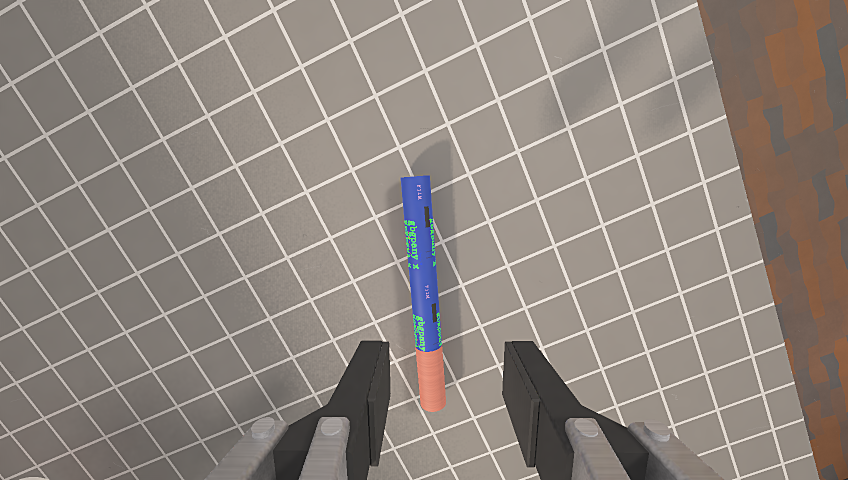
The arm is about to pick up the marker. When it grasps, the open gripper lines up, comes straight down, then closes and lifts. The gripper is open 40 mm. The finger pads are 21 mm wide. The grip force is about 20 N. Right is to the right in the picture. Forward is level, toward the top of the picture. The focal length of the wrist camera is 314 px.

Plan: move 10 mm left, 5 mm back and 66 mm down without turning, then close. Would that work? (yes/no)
no
